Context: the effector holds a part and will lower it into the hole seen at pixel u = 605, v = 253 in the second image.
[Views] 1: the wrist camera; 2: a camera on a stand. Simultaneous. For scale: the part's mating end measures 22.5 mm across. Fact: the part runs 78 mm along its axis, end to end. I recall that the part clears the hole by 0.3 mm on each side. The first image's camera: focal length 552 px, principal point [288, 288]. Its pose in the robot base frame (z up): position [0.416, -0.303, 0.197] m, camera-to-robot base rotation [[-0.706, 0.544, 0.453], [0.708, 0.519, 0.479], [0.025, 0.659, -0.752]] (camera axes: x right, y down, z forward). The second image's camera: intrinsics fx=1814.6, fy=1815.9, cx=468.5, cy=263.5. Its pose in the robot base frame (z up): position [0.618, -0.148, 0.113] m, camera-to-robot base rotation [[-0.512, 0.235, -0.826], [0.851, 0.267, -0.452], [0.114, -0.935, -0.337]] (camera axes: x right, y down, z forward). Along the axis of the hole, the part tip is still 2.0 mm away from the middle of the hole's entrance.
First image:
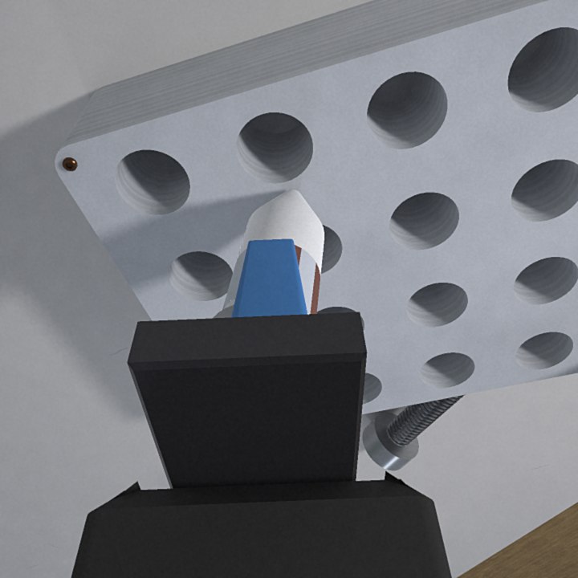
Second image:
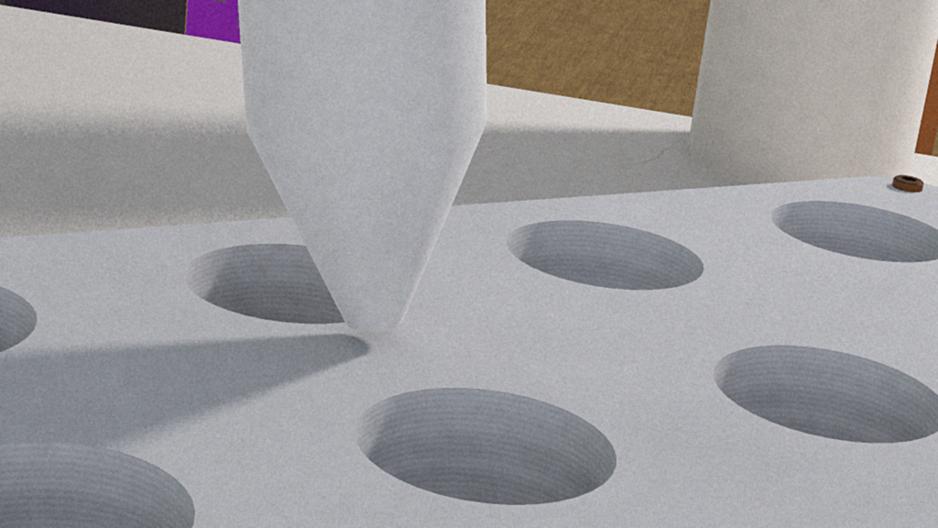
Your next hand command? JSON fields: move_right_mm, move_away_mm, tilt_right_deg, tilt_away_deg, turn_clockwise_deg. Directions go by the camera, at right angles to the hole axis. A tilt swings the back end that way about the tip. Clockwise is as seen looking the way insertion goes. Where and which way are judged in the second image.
{"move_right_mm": 23.4, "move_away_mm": 35.0, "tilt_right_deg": 7, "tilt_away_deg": 2, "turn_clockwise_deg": 0}
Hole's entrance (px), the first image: [407, 112]
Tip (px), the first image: [292, 197]
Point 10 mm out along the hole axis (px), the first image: [413, 127]
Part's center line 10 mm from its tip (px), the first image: [289, 214]
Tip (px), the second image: [374, 320]
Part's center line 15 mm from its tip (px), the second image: [368, 174]
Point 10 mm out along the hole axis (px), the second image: [617, 171]
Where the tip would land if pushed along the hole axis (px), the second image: [372, 339]
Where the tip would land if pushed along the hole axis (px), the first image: [292, 193]
